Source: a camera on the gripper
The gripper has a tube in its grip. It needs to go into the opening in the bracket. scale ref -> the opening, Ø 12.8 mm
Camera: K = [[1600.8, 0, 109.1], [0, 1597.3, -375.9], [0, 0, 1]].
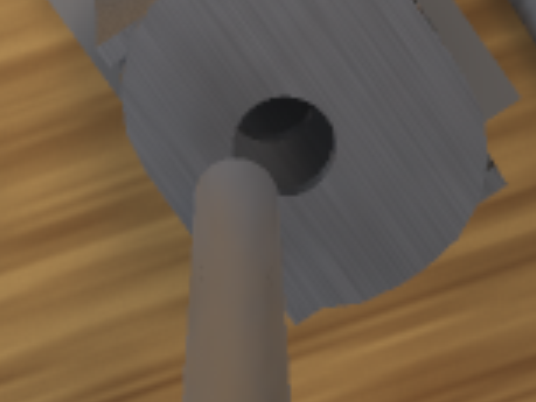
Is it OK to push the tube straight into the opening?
Not yet. Tilt the tube's rear end 5 degrees right, pivoting on its tip. Shift the tube 7.1 mm right. Then slide it straight in.

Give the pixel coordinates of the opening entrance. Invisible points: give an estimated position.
(284, 146)

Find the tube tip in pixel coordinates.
(236, 198)

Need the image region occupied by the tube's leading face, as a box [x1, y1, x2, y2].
[194, 158, 278, 238]

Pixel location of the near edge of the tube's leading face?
(227, 159)

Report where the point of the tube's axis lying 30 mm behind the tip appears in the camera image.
(236, 334)

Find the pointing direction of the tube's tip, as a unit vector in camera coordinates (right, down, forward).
[0.08, -0.09, 0.99]

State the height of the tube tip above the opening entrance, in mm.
11.3 mm

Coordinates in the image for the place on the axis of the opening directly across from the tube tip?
(295, 186)

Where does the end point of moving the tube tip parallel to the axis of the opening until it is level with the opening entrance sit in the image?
(228, 158)

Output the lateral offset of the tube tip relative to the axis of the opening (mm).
7.1 mm
